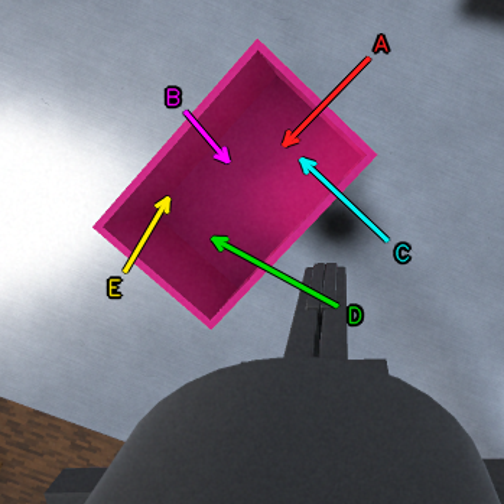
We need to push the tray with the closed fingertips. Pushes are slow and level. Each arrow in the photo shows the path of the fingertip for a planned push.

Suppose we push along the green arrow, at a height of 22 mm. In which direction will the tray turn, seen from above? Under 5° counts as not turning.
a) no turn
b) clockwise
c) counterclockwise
b
